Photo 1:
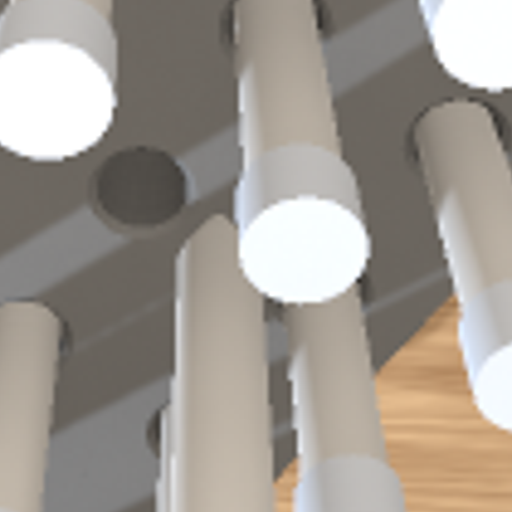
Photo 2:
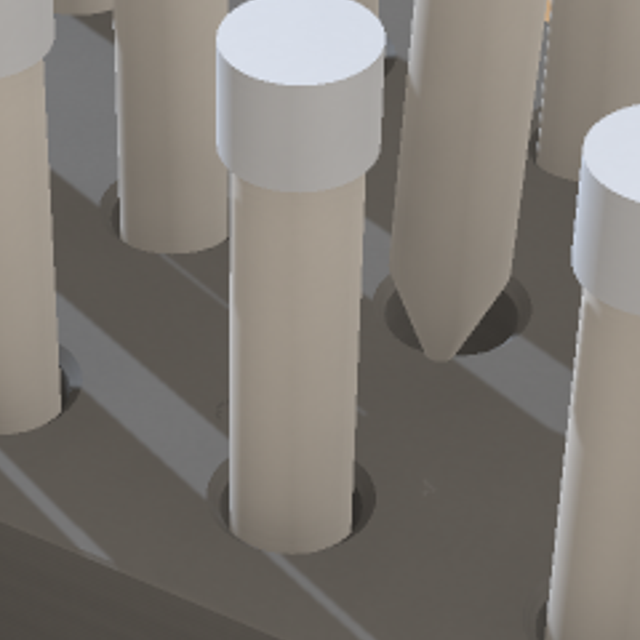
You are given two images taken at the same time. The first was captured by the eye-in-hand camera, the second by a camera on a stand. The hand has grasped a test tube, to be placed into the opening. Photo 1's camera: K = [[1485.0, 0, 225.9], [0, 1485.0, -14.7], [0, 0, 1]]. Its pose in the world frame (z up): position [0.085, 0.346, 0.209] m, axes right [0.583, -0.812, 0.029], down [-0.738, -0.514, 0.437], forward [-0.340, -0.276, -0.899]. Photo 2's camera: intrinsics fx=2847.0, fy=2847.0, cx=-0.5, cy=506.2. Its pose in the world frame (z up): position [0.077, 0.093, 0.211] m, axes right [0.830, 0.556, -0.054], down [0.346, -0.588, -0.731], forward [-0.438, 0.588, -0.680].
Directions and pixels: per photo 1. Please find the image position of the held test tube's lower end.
(218, 222)

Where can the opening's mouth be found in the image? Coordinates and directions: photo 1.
(142, 193)

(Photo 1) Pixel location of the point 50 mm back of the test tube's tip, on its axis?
(222, 483)

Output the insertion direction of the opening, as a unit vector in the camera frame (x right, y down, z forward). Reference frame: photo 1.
[-0.03, -0.44, 0.90]

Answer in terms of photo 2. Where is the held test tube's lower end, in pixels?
(439, 352)

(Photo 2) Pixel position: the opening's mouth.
(451, 305)

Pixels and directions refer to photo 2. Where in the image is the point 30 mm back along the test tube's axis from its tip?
(472, 73)

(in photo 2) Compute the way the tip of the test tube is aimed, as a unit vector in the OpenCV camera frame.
[0.01, 0.74, 0.67]

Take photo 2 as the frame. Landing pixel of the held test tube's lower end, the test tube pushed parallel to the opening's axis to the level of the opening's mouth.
(437, 378)

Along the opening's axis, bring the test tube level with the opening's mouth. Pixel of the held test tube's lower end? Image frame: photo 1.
(218, 209)

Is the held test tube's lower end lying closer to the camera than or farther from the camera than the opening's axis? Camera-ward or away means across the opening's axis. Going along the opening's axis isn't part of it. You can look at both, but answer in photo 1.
farther

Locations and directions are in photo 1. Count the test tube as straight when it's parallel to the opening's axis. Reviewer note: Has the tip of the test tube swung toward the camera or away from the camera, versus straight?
The tip has swung 2.4° away from the camera.

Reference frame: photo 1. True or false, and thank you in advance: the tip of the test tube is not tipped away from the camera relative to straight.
False

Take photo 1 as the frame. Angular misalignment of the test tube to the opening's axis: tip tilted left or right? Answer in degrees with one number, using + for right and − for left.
1.0

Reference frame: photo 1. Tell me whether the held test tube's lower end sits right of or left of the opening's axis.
right

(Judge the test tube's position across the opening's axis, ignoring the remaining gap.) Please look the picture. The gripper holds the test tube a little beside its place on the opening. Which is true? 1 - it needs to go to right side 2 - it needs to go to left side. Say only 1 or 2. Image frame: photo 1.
2

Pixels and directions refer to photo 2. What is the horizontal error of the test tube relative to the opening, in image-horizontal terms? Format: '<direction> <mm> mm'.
left 1 mm

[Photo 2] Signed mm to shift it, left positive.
-1 mm
